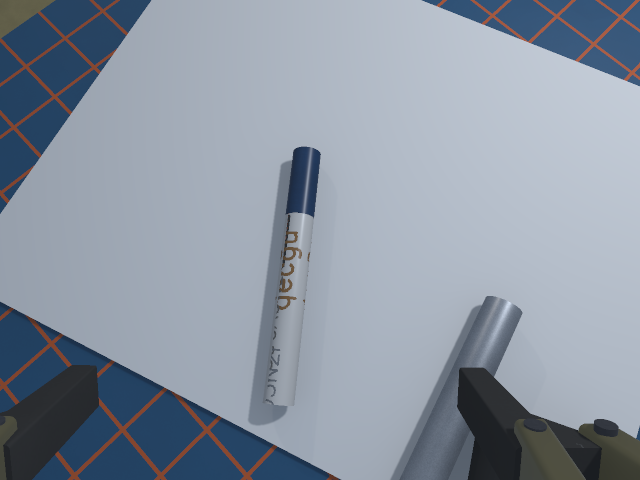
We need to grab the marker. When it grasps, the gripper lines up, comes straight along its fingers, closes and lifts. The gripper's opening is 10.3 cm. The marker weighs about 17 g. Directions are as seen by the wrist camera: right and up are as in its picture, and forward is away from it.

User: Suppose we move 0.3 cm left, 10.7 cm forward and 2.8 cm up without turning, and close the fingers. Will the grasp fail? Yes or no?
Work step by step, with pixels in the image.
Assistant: Open fingertips: (189, 267) and (392, 269)
Their height above the table: 2.6 cm
Way in: clear.
Between the pads: nothing. They close 0.8 cm short of it.
Answer: Yes

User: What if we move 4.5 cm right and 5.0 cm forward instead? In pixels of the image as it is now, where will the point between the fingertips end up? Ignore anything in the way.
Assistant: (406, 347)

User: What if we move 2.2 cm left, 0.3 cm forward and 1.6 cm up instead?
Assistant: (205, 328)

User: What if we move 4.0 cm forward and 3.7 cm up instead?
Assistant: (287, 253)
